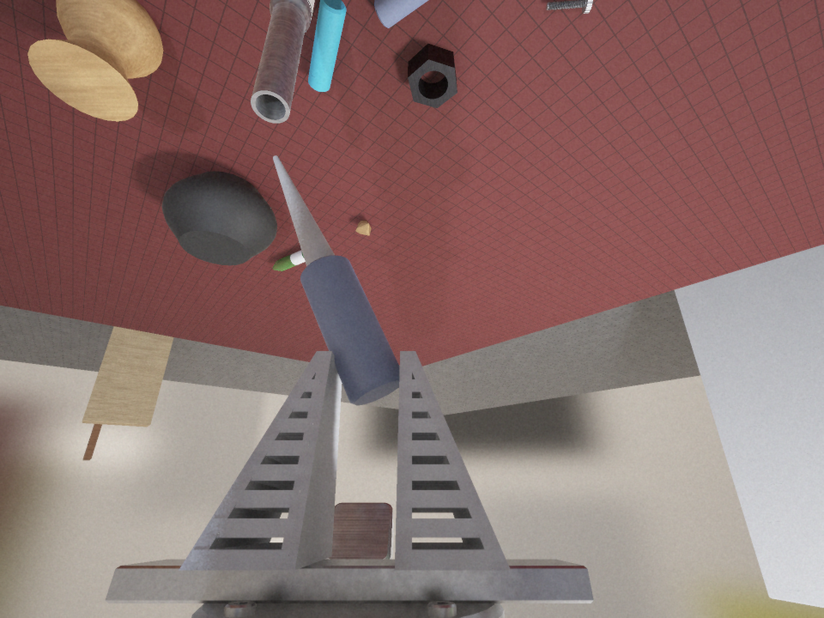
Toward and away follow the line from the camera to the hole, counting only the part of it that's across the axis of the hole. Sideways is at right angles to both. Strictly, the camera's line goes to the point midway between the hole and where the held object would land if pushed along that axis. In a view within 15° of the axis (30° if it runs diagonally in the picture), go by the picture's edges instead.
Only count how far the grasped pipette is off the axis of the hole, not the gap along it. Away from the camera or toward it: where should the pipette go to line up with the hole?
Toward it
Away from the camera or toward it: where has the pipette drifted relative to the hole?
Away from it
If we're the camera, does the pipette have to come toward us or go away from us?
toward us
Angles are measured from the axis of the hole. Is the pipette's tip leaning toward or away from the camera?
It's leaning away from the camera.
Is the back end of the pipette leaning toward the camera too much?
Yes
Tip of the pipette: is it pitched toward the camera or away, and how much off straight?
Away, 13°
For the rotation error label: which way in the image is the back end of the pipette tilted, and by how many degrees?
Right, 22°
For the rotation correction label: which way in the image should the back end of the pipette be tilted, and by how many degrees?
Left, 22°
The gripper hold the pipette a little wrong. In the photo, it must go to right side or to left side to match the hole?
Left side
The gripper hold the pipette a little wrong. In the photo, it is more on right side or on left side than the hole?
Right side
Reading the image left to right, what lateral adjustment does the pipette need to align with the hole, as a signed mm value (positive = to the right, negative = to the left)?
-4.9 mm
